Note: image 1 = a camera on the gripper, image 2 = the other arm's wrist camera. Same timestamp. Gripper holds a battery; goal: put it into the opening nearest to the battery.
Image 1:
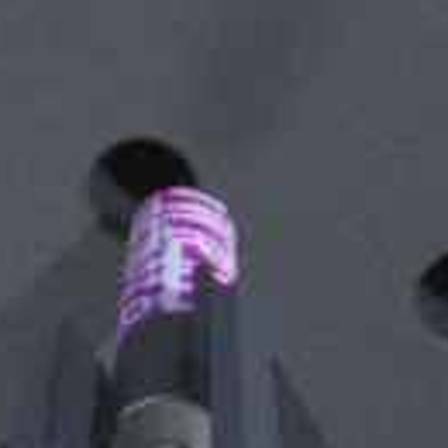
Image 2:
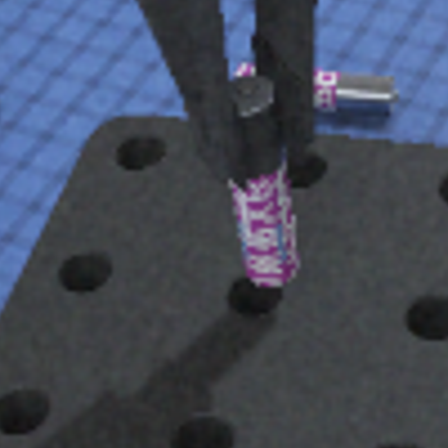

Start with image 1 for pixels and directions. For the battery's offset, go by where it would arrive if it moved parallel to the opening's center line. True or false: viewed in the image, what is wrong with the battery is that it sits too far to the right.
True
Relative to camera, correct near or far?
Near
